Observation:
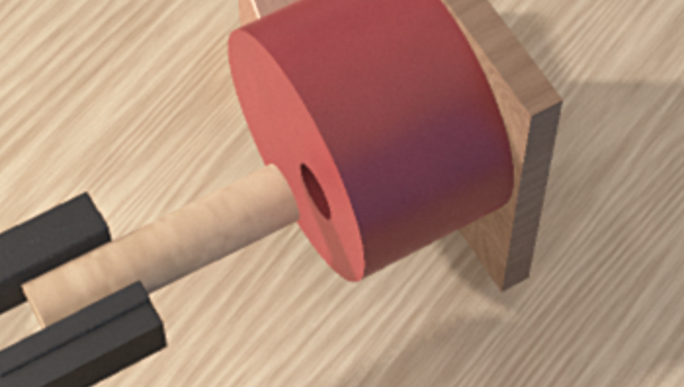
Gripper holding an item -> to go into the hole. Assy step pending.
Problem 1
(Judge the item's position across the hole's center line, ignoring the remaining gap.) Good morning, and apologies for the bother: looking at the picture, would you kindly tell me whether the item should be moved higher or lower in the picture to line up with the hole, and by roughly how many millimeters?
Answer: Lower, by 3.7 mm
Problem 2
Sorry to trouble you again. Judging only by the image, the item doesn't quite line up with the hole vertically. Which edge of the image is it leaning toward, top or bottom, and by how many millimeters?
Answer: Top, 3.7 mm
